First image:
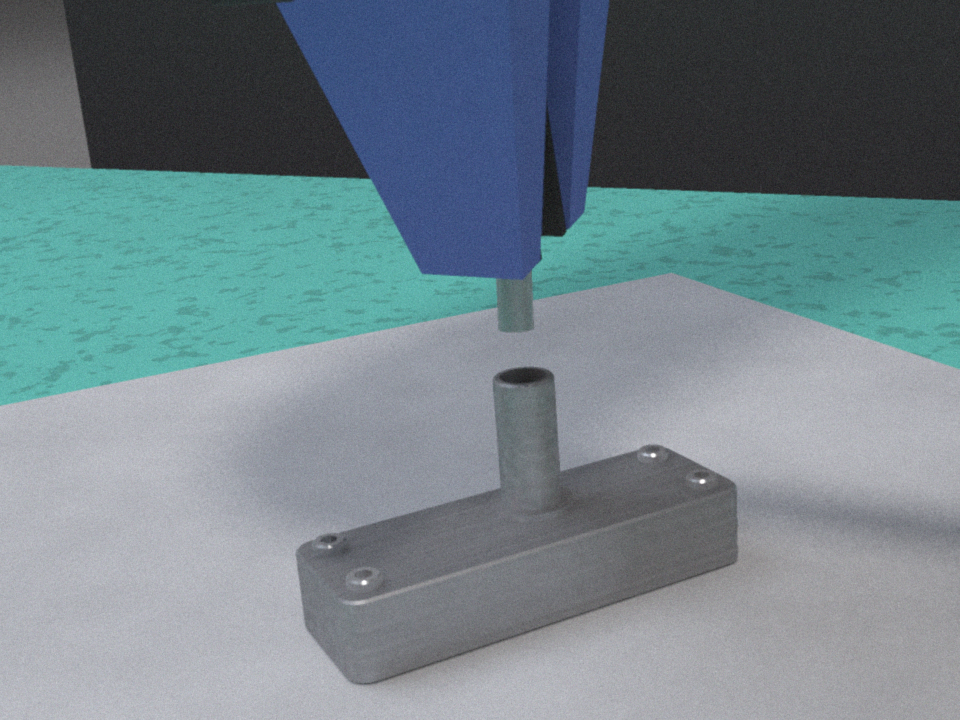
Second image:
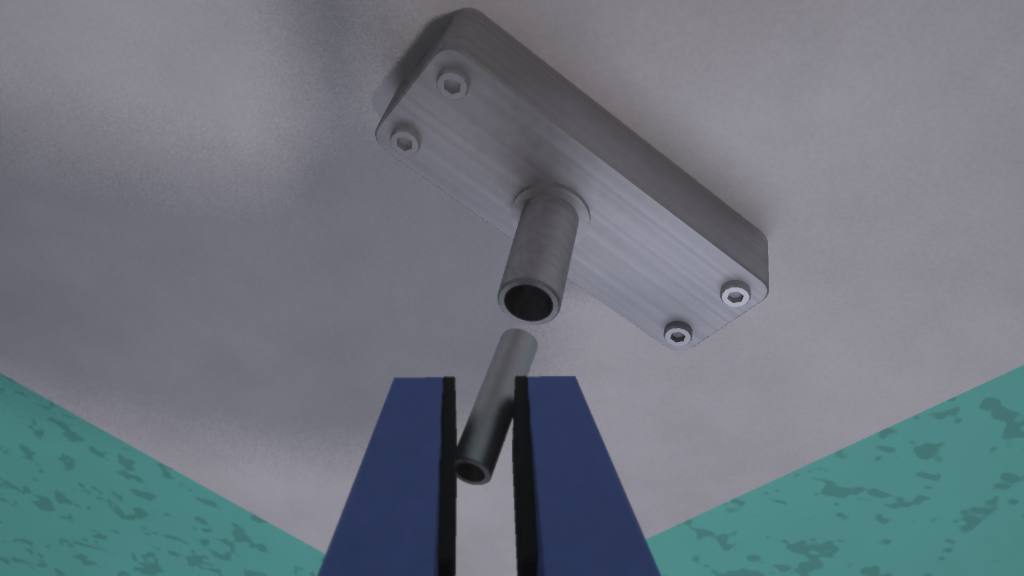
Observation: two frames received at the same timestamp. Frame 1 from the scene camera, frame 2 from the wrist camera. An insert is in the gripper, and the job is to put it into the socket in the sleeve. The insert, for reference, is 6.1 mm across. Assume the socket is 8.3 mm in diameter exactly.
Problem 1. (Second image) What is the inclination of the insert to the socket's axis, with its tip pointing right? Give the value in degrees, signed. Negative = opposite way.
5
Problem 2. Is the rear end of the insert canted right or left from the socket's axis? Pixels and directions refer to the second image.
Left
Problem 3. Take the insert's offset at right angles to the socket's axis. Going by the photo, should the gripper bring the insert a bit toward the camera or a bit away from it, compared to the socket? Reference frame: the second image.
A bit toward the camera, 0.7 mm.
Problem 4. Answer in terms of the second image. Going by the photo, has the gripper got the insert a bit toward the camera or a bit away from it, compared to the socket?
A bit away from the camera, 0.7 mm.
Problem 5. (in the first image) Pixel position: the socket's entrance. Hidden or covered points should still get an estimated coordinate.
(523, 375)
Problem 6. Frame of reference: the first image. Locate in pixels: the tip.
(516, 328)
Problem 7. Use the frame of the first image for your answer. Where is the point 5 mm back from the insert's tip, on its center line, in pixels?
(514, 300)
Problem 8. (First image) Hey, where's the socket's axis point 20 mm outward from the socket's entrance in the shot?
(515, 263)
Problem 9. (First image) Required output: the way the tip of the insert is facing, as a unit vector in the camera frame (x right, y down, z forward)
[0.05, 0.97, 0.22]
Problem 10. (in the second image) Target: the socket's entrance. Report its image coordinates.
(528, 303)
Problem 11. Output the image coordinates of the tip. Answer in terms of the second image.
(519, 342)
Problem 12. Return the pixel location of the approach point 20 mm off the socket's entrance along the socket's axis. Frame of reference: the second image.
(505, 393)
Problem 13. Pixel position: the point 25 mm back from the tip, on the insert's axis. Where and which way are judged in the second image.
(472, 466)
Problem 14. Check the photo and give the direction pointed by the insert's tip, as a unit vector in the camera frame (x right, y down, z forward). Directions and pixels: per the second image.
[0.27, -0.66, 0.70]
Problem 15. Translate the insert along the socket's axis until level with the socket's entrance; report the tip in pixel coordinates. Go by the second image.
(528, 306)
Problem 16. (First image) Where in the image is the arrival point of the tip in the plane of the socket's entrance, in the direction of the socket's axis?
(519, 375)
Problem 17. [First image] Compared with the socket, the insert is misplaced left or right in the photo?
Left
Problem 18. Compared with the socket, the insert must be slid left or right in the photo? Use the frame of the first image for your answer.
Right
